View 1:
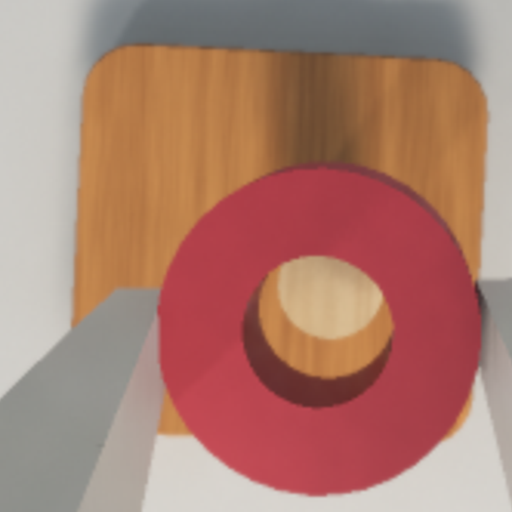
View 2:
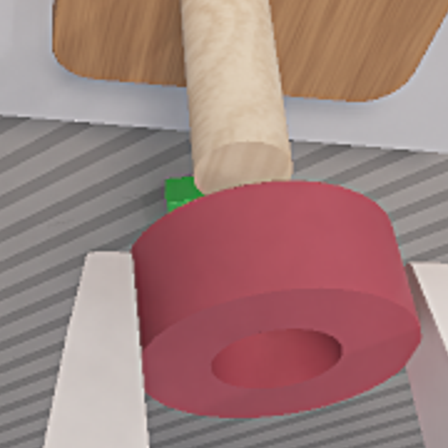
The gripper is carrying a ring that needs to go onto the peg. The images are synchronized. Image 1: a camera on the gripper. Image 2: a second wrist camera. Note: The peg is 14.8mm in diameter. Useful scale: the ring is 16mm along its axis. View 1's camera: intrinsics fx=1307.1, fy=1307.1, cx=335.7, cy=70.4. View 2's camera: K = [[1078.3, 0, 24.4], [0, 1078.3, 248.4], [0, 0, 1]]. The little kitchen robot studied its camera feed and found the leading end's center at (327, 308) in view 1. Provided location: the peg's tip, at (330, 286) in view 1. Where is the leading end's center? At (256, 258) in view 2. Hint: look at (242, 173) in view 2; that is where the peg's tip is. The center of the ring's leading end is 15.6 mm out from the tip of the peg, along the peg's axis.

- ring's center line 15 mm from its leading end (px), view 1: (318, 330)
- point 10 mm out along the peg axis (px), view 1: (331, 300)
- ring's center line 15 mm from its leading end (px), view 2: (274, 351)
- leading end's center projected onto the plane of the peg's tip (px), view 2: (247, 173)
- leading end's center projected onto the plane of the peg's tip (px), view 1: (326, 286)

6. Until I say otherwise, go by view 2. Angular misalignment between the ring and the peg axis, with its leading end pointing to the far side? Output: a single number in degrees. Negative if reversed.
-3

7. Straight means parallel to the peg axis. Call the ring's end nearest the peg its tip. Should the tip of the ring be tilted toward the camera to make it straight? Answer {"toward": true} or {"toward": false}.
{"toward": false}

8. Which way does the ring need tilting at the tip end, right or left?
Right

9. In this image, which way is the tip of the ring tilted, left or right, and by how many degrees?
Left, 4 degrees

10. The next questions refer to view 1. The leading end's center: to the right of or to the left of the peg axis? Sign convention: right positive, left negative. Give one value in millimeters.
-1

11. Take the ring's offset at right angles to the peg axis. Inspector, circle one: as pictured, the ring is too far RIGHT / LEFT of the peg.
Left
